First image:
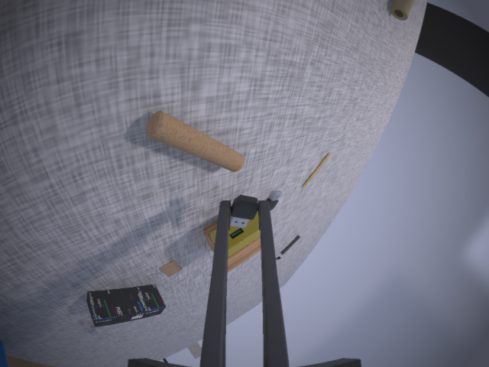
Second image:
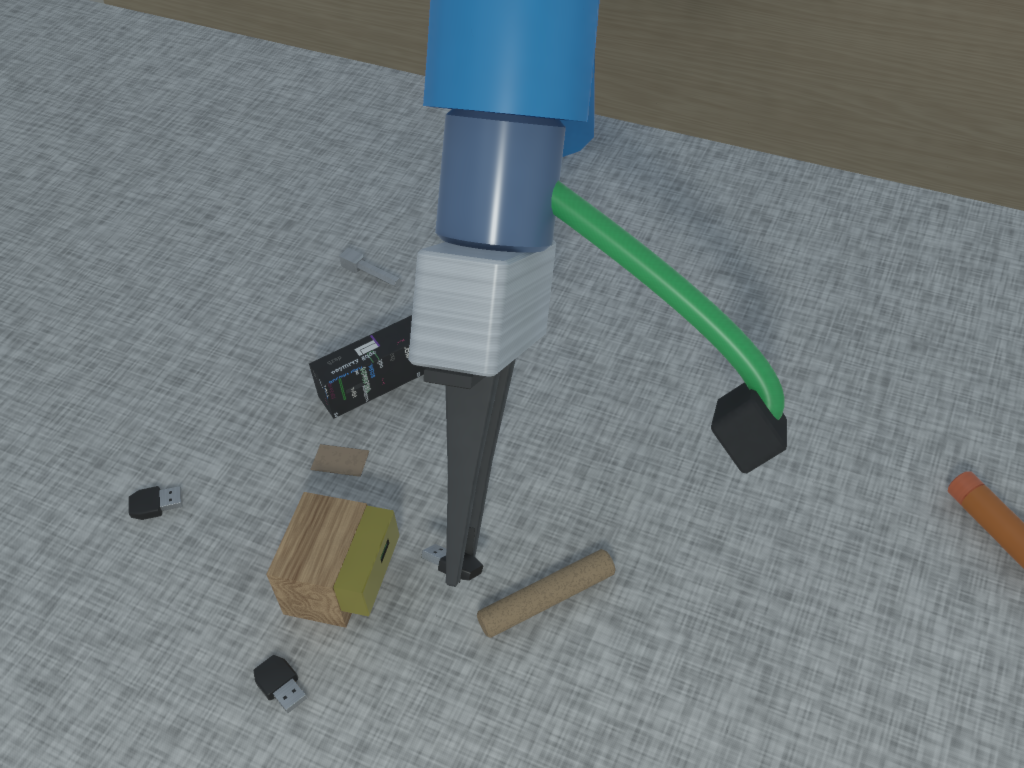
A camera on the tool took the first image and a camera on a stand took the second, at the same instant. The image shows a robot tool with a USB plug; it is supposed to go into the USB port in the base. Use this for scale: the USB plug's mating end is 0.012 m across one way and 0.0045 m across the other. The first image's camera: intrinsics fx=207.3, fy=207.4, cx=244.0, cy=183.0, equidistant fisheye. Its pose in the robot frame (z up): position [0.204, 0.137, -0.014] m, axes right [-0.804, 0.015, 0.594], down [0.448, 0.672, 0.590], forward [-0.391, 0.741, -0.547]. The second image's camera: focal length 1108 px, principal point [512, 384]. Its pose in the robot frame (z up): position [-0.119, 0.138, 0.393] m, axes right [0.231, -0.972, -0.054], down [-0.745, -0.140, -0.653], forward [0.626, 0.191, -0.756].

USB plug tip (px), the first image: [237, 224]
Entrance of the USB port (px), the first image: [236, 233]
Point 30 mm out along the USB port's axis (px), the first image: [235, 214]
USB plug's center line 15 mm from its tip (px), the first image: [242, 212]
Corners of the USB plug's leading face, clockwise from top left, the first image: [230, 221], [245, 223], [245, 228], [230, 225]
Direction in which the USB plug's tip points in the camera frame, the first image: [-0.27, 0.73, 0.62]
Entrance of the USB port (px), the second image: [384, 550]
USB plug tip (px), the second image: [428, 550]
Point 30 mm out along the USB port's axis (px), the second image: [440, 561]
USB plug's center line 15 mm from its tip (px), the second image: [452, 561]
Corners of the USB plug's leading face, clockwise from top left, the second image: [422, 549], [435, 543], [433, 551], [420, 557]
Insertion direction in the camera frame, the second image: [-0.97, -0.15, 0.20]
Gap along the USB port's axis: 23 mm
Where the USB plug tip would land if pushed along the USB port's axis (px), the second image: [384, 542]
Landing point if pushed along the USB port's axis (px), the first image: [238, 238]
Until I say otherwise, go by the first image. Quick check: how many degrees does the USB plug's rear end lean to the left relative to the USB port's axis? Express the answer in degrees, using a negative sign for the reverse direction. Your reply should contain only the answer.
-16.2
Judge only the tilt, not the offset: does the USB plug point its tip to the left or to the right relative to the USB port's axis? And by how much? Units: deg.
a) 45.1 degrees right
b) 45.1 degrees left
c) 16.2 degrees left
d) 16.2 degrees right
c
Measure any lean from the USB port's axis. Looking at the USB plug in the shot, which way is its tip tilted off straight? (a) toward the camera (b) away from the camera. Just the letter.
a
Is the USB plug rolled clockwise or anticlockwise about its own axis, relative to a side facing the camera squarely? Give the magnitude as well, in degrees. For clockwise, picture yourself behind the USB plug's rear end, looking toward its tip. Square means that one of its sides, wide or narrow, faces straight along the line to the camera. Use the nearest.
17.4 degrees anticlockwise
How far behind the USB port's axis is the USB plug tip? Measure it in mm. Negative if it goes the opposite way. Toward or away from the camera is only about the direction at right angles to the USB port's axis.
-5
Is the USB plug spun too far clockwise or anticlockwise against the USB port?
clockwise
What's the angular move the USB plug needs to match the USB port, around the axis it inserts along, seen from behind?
36.5 degrees counterclockwise
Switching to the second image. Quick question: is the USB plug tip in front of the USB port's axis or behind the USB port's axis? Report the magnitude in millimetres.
4 mm in front
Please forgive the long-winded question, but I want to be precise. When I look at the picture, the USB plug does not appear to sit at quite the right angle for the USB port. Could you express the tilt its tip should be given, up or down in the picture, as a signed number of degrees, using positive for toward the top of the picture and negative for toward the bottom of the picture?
-12.3°
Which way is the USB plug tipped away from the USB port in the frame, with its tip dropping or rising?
rising
